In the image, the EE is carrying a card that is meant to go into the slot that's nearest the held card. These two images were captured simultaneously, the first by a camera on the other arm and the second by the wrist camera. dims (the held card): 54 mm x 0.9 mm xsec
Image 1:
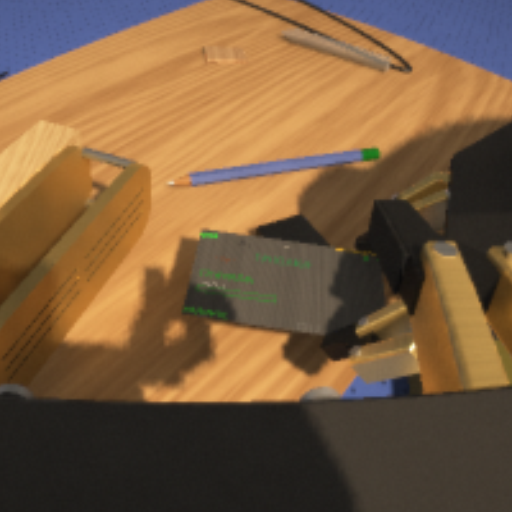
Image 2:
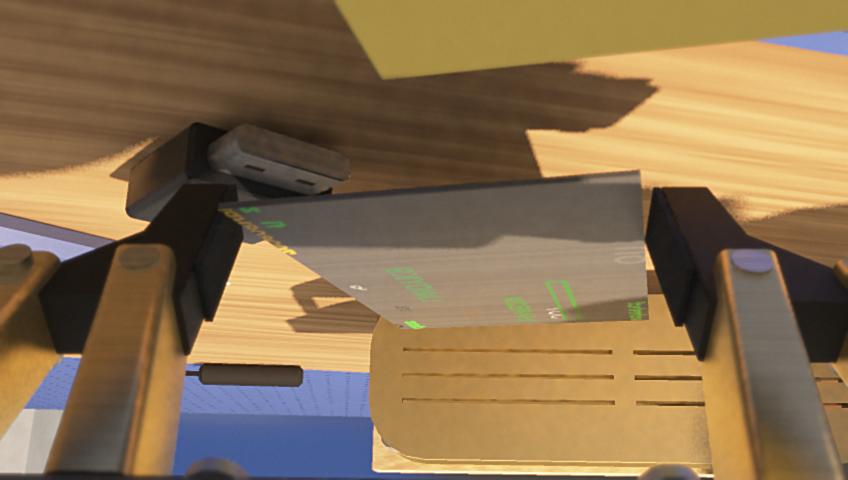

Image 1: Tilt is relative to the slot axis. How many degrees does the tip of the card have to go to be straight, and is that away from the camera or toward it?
10°, away from the camera
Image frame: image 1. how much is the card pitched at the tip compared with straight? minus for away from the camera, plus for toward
+10°
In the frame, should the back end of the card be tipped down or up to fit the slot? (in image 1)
down
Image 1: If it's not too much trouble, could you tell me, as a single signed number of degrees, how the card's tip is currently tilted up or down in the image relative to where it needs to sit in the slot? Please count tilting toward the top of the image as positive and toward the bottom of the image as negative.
-10°
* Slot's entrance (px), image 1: [117, 242]
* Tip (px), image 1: [192, 268]
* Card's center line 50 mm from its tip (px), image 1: [305, 284]
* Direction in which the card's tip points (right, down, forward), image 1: [-0.98, -0.14, 0.15]
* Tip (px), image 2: [520, 322]
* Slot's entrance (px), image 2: [507, 350]
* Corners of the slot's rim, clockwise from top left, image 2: [407, 347], [608, 349], [608, 354], [407, 352]
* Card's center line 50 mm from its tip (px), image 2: [474, 264]
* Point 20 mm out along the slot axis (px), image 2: [513, 337]
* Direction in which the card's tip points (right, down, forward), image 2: [0.26, 0.29, 0.92]
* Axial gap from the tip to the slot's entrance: 37.4 mm
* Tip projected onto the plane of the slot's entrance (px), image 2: [507, 351]
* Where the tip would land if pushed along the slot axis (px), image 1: [117, 243]
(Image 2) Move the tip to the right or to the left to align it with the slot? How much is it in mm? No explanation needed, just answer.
Left, 0.1 mm
